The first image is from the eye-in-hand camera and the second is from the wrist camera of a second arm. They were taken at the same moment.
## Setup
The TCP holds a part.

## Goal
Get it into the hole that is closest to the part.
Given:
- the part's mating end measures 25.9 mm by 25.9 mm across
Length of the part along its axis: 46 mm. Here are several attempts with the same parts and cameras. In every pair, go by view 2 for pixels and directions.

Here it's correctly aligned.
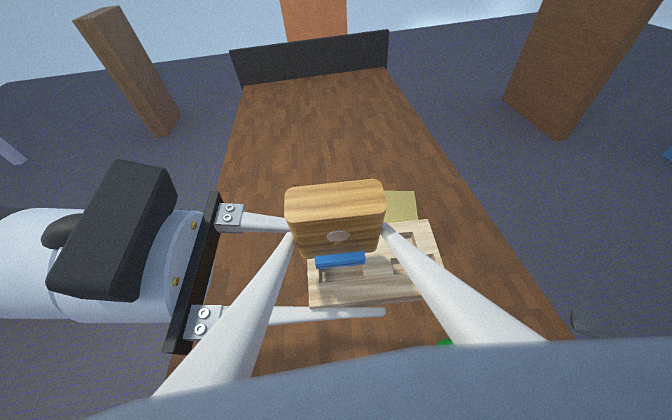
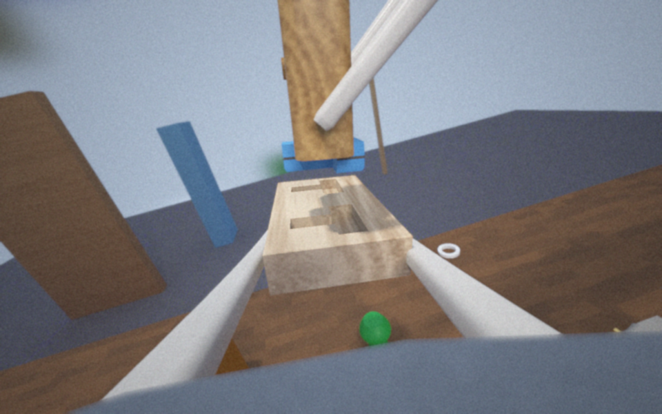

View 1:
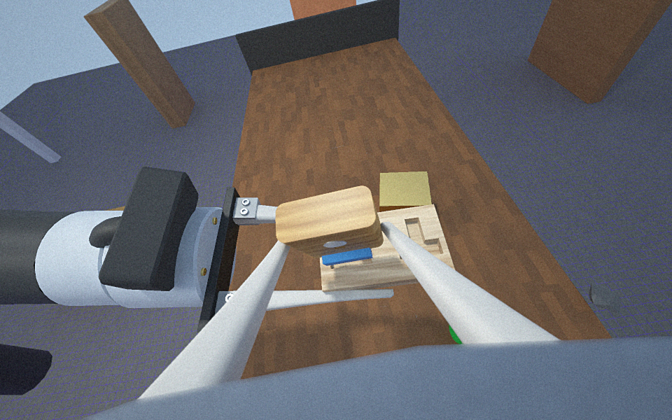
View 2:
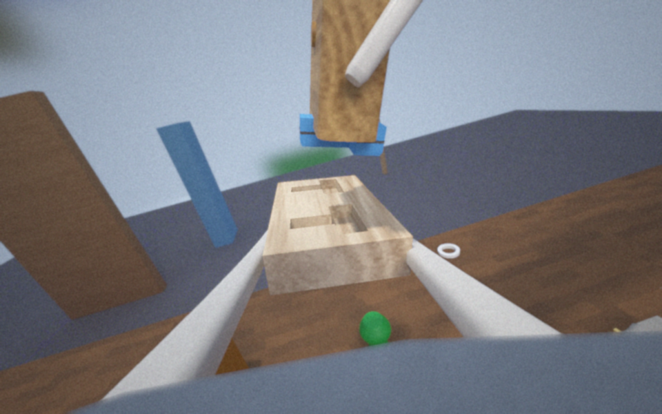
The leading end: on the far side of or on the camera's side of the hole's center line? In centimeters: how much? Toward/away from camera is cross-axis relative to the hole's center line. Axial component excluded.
Far side, 0.10 cm
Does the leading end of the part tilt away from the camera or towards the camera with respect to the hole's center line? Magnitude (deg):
Away, 7 degrees
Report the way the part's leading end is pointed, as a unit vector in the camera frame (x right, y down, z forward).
[-0.07, 0.88, 0.48]

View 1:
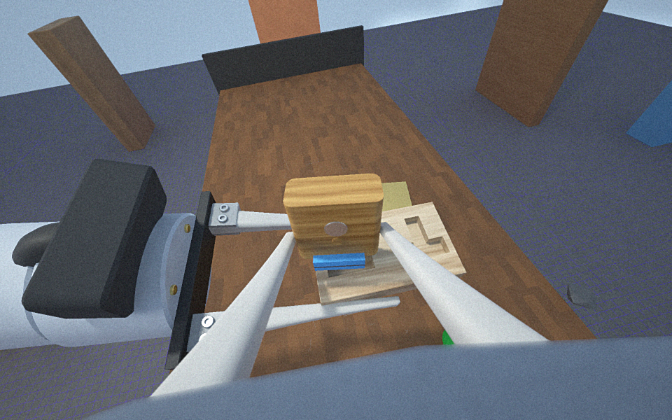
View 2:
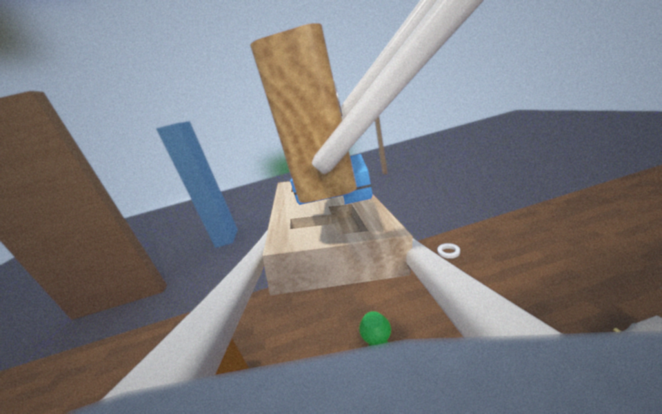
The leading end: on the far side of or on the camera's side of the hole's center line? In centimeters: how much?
Camera's side, 0.47 cm
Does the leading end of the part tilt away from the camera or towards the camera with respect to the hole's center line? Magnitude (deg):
Away, 1 degree
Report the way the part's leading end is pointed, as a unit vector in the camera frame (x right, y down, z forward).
[0.24, 0.90, 0.37]
